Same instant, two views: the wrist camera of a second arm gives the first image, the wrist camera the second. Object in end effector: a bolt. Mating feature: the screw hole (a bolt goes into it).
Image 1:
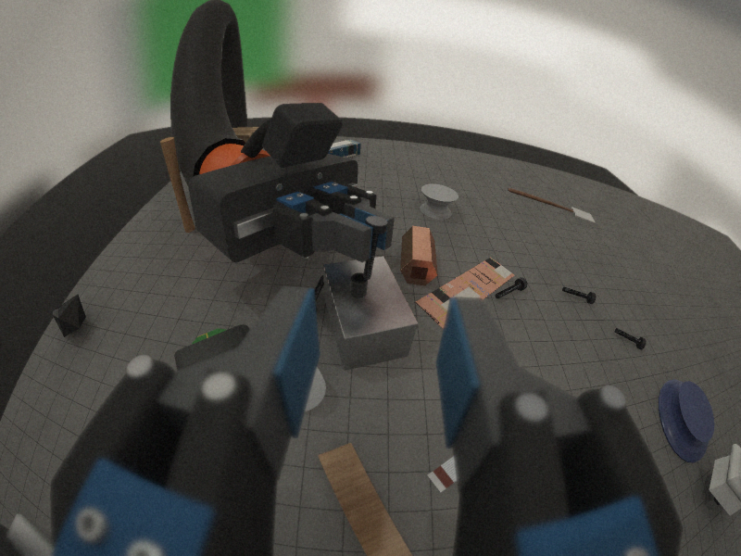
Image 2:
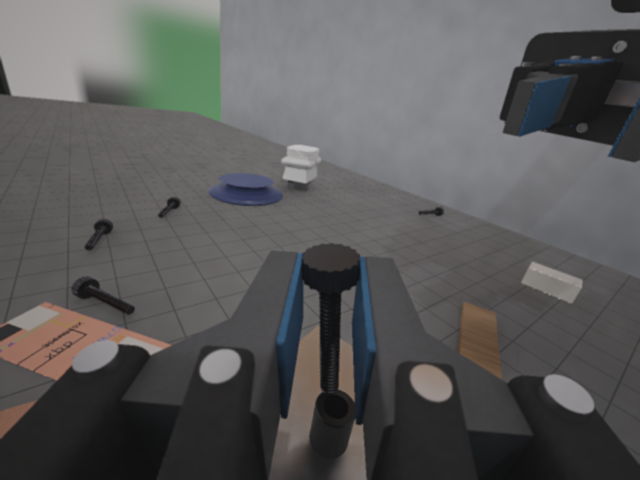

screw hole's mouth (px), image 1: (359, 278)
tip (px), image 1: (366, 277)
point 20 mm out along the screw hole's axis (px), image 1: (361, 252)
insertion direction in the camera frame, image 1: [-0.07, 0.73, 0.68]
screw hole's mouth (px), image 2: (336, 406)
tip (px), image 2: (329, 386)
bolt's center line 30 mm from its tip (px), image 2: (330, 291)
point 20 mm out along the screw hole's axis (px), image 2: (349, 346)
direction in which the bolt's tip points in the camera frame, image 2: [0.01, 0.90, 0.43]
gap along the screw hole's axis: 1.6 mm
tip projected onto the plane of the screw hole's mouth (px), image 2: (328, 391)
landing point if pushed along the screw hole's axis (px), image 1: (366, 279)
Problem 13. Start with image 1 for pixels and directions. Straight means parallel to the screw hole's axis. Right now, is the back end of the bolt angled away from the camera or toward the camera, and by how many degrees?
Away from the camera, 6.7 degrees
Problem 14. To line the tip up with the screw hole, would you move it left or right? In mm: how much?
left, 4.4 mm
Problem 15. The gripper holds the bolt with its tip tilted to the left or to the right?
The tip is tilted to the left.
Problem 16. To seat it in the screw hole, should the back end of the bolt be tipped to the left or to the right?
left
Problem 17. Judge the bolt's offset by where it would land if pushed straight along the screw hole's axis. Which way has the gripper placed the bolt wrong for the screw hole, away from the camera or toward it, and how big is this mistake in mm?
Toward the camera, 0.9 mm.
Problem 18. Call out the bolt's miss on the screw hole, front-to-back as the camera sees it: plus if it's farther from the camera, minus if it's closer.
-0.9 mm
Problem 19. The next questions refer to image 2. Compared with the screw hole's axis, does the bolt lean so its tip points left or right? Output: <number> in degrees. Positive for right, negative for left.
7.5
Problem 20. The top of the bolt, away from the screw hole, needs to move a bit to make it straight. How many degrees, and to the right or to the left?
7.5° to the right
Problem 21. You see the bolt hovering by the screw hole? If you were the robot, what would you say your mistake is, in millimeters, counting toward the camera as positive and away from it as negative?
-3.6 mm
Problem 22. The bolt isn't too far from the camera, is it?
Yes, it is.
